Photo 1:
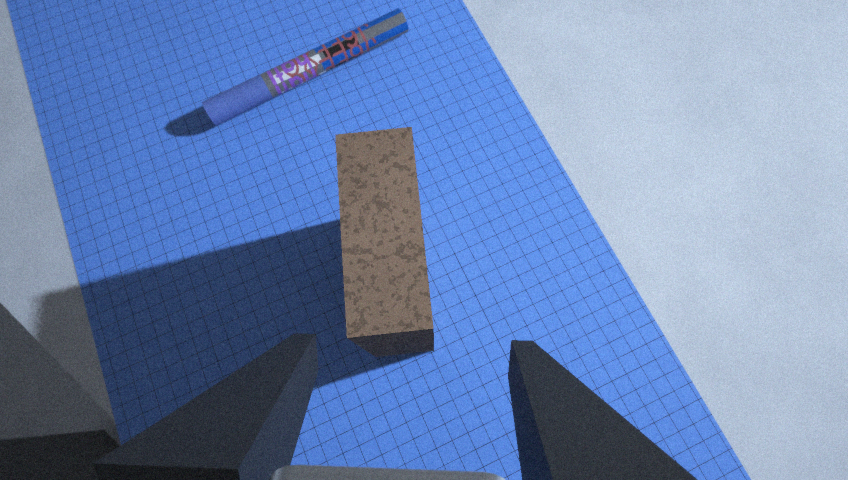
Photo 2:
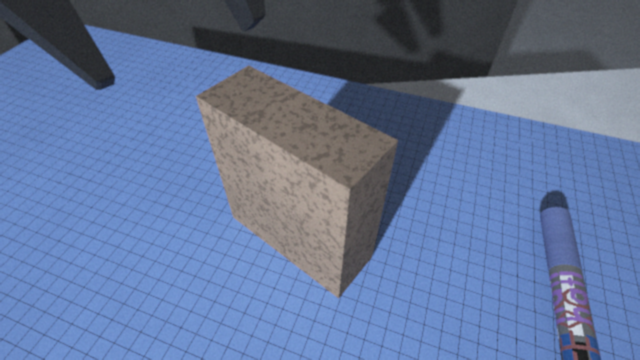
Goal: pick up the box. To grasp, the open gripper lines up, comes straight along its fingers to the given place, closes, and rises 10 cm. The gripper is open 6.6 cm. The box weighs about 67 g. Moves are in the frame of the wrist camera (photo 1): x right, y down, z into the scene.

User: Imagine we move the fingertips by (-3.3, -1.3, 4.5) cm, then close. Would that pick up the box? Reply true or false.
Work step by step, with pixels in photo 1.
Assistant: Open fingertips: (262, 299) and (414, 303)
Their height above the table: 7.1 cm
Way in: a finger hits the box at (410, 330).
Answer: false

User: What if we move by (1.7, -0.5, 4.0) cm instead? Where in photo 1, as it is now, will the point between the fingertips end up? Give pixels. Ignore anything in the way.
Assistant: (455, 320)

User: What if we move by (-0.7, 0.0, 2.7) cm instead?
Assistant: (397, 339)
